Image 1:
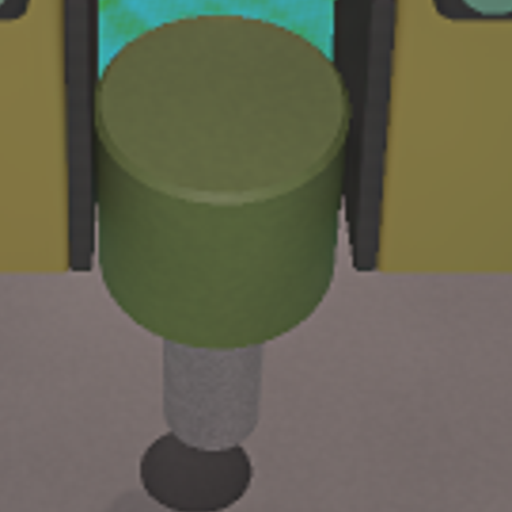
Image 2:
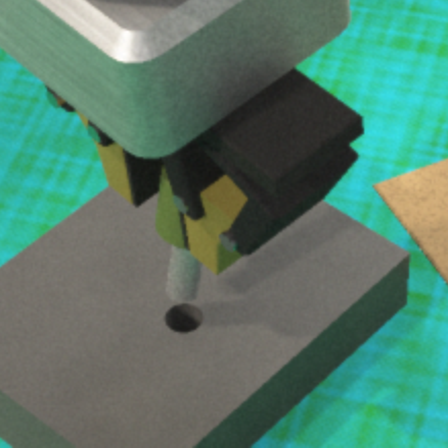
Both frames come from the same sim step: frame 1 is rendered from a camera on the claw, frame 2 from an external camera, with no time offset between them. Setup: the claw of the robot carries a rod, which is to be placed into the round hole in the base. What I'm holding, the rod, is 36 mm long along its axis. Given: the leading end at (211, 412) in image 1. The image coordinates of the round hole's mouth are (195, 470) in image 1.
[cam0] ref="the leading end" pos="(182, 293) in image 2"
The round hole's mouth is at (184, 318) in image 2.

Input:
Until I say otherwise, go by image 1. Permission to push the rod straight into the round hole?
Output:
Not yet. Swing the rod's upper end 9° further from the camera, pivoting on its leading end. Move the rod 1 mm to the left. Then slide it straight in.
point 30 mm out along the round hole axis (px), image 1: (202, 184)
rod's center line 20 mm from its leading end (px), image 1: (216, 252)
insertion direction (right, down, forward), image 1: [0.00, 0.80, 0.61]
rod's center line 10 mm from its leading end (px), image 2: (186, 260)
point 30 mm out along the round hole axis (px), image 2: (181, 226)
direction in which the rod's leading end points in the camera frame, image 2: [-0.14, 0.87, 0.48]
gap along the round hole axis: 7 mm
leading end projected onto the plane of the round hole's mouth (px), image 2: (182, 314)
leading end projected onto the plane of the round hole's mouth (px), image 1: (209, 474)
